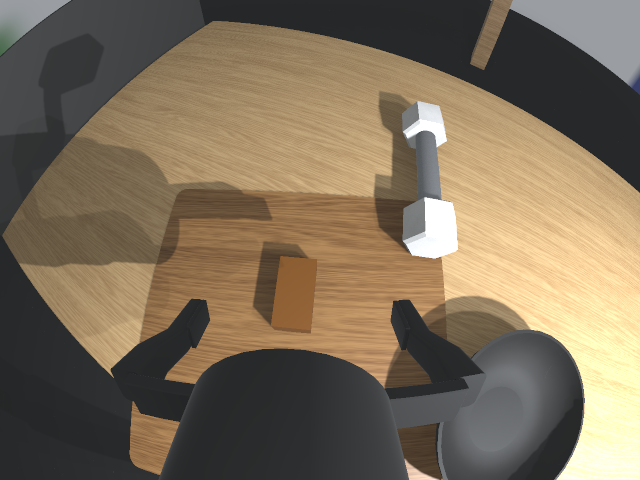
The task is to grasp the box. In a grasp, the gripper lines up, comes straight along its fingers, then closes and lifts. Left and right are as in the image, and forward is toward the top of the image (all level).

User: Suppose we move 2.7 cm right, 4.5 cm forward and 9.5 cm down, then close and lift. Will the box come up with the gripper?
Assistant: No.
